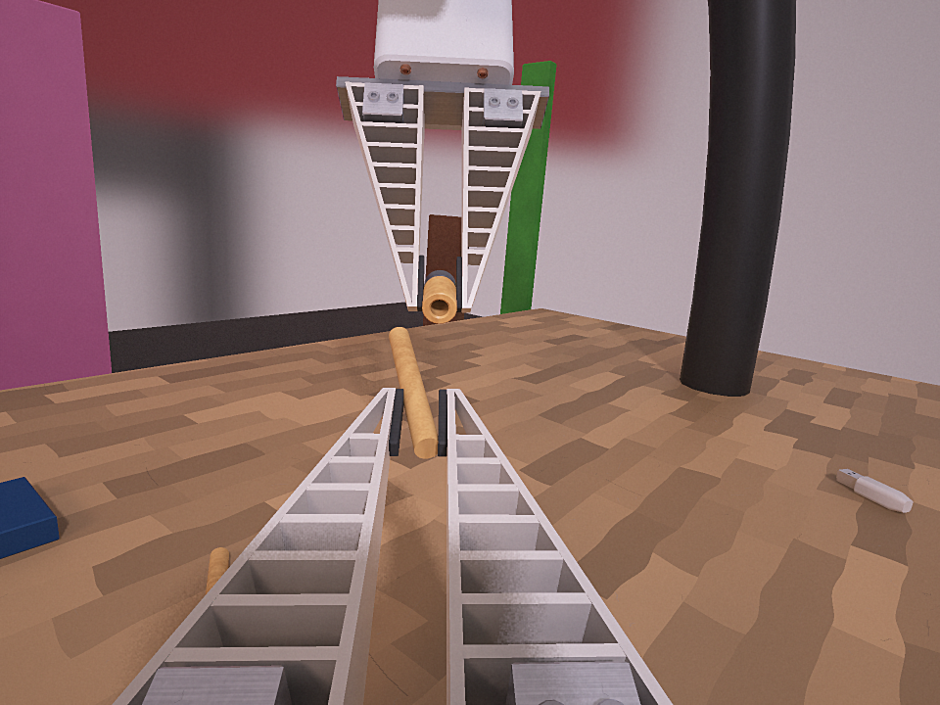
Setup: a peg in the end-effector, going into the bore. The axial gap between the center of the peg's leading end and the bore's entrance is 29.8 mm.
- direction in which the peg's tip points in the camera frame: [-0.23, -0.53, 0.82]
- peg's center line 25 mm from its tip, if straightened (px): [392, 376]

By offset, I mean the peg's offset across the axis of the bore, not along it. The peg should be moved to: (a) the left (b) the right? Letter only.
b

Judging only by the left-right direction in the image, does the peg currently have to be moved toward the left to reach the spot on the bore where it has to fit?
No

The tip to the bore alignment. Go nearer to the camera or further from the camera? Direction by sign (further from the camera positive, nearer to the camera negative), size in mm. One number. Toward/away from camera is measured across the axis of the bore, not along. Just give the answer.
3.4

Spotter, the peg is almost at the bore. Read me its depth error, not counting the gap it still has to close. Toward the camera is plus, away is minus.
+3.4 mm
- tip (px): [398, 335]
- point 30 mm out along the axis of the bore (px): [438, 348]

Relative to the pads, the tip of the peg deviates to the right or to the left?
left
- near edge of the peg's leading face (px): [399, 326]
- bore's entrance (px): [439, 308]
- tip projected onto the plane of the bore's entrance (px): [404, 297]

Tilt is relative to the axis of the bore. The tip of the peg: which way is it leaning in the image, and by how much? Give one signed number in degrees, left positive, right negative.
11.5°
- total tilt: 11.5 degrees
